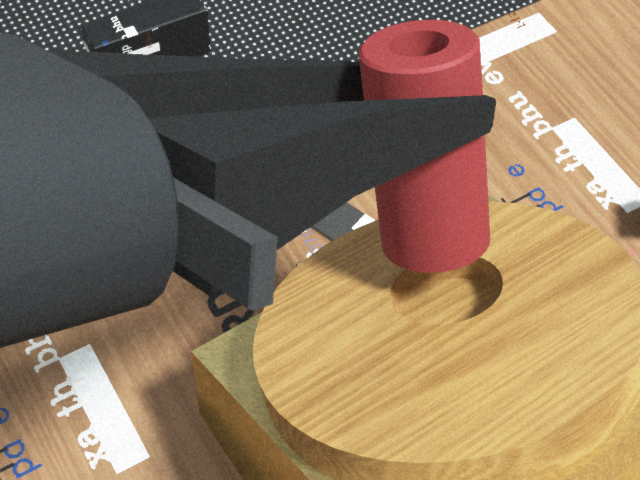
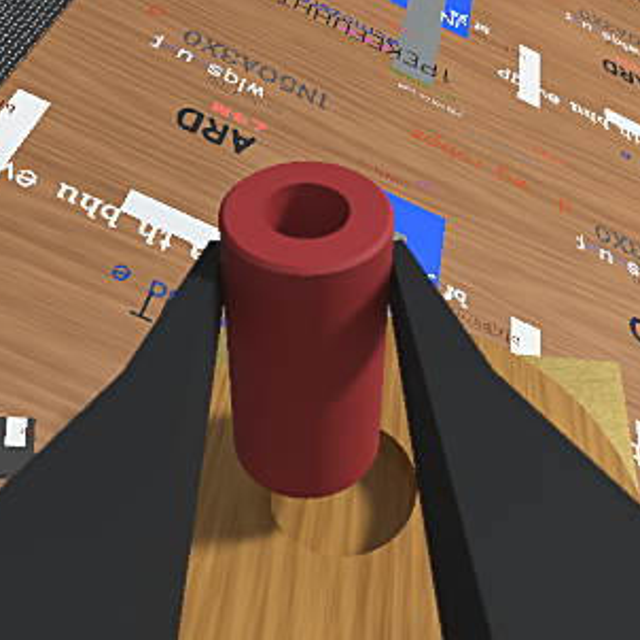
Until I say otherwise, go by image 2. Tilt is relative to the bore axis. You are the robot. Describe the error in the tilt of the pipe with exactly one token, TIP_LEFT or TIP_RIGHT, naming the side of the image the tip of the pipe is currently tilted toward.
TIP_LEFT

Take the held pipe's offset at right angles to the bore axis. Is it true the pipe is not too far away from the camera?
No

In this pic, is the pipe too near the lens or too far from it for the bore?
Too far

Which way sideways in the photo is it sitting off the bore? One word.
left

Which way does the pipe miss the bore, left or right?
left

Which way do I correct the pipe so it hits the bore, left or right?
right

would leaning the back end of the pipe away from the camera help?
no

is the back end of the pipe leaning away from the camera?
yes
